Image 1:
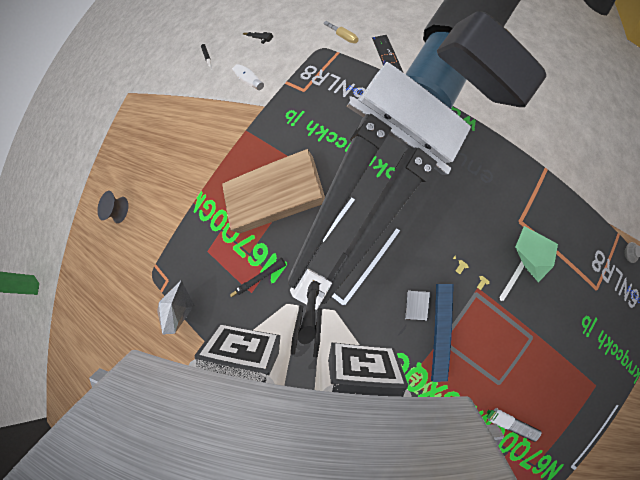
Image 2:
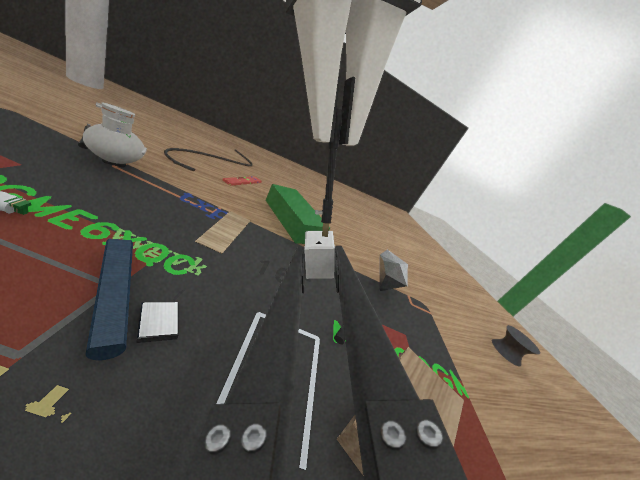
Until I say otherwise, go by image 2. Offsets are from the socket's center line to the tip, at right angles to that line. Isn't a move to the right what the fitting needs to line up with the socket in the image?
No
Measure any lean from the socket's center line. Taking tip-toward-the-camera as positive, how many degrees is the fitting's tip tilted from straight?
15 degrees
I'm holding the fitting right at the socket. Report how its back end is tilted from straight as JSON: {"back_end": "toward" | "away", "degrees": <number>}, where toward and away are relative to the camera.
{"back_end": "away", "degrees": 15}
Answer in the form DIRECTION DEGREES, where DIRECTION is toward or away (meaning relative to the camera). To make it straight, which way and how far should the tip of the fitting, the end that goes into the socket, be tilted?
away 15
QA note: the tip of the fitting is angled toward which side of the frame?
Left
